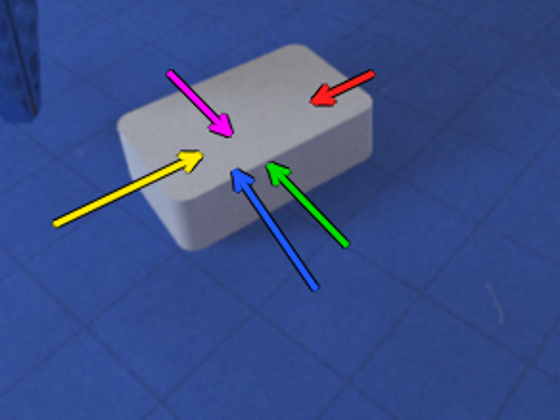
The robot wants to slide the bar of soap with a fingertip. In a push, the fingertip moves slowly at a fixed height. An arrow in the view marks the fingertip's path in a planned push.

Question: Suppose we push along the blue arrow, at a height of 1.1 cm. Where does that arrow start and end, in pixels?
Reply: From (314, 287) to (235, 172)

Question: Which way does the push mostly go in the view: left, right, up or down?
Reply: up

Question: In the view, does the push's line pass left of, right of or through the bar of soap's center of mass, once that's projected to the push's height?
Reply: Left of it

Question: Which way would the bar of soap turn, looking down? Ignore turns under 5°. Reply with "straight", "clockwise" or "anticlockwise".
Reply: clockwise
